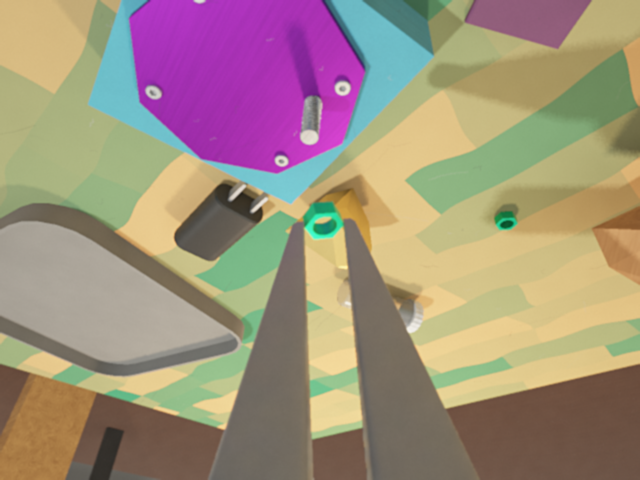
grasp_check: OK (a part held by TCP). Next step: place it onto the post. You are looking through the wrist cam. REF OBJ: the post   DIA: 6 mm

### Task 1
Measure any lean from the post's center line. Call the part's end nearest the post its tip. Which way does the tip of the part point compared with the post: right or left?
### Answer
Left
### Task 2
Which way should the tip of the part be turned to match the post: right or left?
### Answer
Right
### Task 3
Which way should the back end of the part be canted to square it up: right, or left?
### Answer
It should be canted left.
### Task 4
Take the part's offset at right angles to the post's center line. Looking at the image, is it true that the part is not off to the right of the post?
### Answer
No
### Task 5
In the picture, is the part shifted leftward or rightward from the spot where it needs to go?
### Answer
It's shifted rightward.
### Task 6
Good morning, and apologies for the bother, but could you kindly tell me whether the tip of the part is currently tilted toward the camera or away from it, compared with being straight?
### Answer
Away
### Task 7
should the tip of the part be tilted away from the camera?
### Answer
no
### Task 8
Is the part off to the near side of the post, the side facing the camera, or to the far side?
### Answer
far
